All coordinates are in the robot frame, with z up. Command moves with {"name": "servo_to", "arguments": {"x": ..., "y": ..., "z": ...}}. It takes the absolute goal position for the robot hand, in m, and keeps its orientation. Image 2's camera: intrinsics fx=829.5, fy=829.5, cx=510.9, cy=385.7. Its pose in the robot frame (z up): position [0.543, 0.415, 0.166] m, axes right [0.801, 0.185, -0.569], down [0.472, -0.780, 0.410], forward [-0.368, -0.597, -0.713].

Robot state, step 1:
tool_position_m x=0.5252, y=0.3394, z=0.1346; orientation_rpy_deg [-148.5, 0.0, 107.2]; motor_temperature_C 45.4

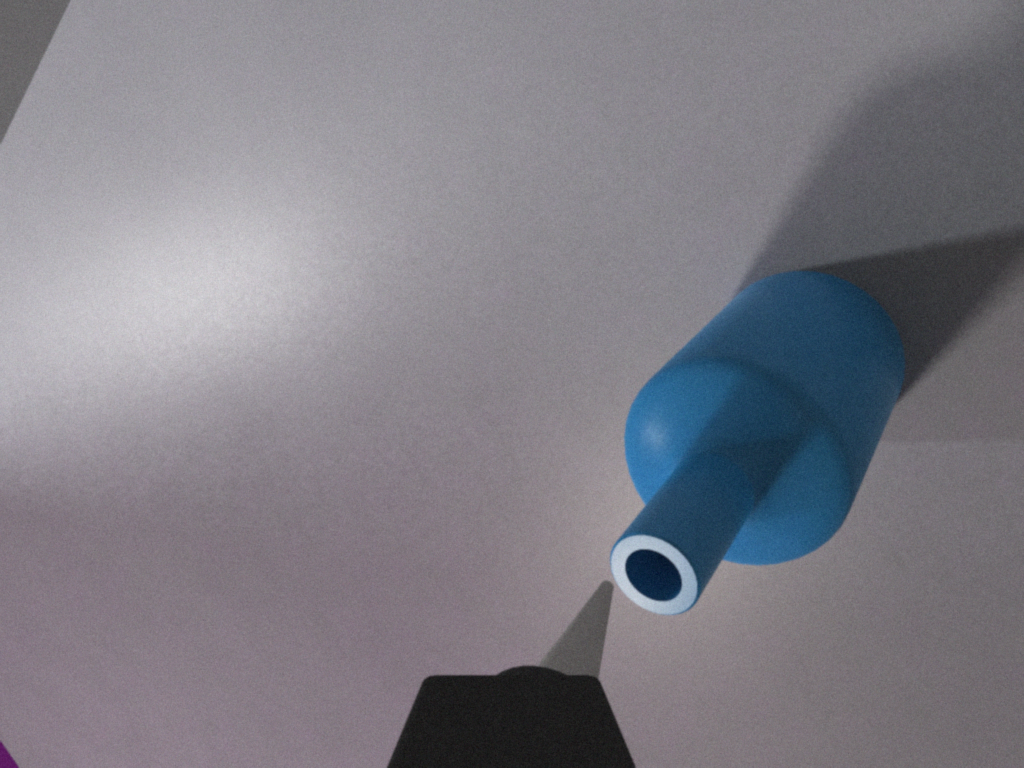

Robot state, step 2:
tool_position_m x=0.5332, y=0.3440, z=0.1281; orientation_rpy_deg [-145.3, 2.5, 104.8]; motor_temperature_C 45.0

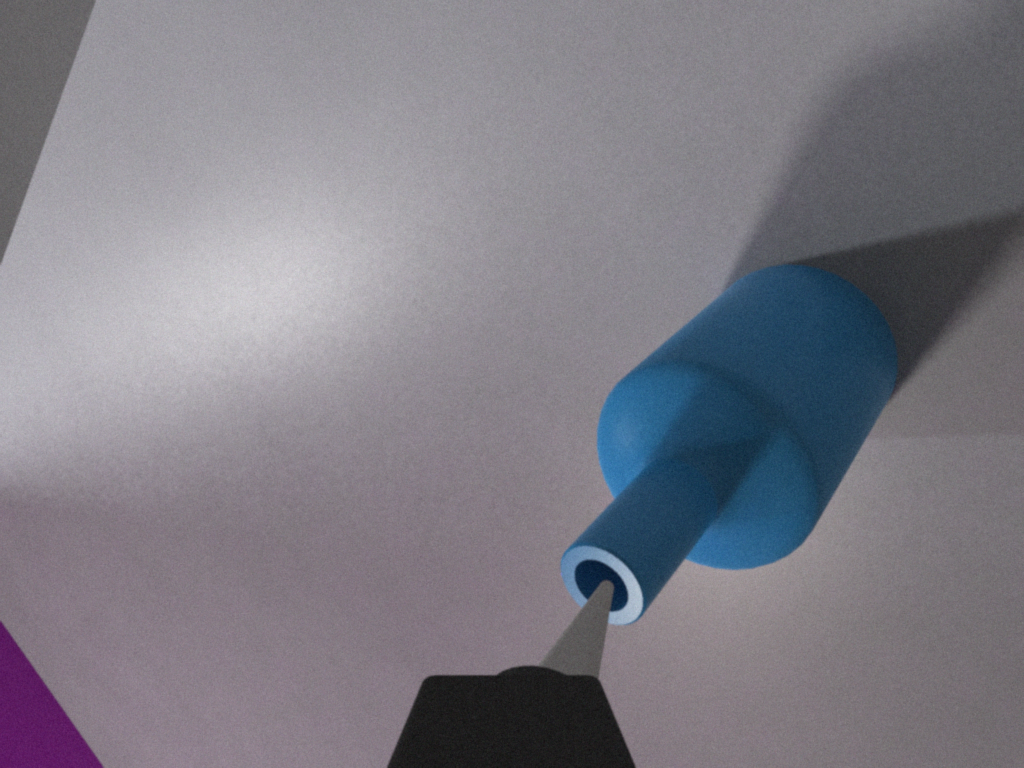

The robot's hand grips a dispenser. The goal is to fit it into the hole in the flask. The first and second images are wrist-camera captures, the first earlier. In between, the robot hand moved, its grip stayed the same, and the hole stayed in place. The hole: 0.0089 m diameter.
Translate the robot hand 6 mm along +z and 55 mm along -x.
{"name": "servo_to", "arguments": {"x": 0.4782, "y": 0.3440, "z": 0.1341}}
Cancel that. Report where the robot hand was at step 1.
x=0.5252, y=0.3394, z=0.1346
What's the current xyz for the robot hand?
x=0.5332, y=0.3440, z=0.1281
